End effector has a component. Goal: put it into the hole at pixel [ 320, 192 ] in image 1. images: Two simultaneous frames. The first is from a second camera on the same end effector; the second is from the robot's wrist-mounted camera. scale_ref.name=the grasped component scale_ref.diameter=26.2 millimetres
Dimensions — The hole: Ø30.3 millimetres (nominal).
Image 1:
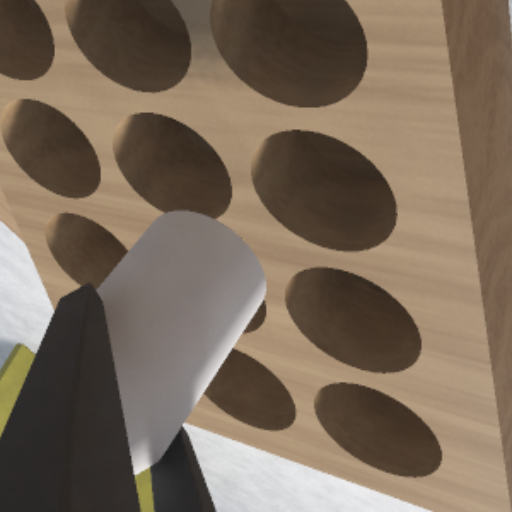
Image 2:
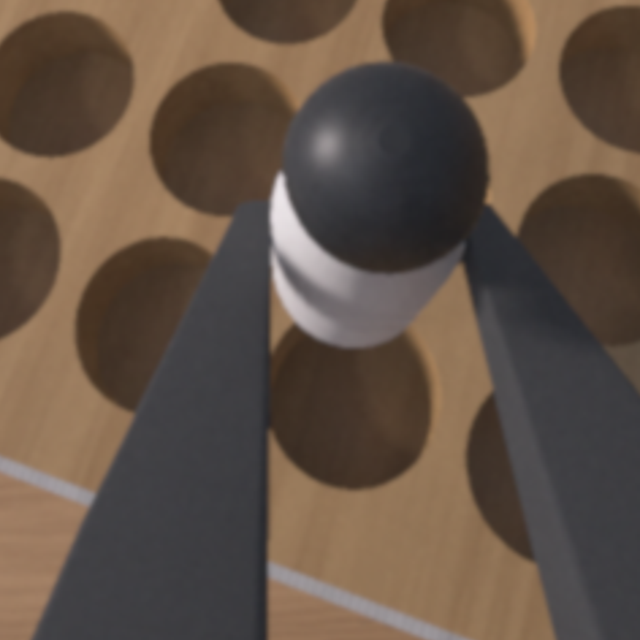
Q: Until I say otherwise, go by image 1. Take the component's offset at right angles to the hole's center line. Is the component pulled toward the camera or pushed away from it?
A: pushed
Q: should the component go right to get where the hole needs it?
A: yes
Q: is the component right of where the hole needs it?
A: no
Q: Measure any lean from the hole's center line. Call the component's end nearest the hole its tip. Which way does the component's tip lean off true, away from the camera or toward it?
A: Away
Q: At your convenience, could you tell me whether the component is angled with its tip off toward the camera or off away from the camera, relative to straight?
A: Away
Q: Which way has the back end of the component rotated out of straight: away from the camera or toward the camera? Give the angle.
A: Toward the camera, 4°
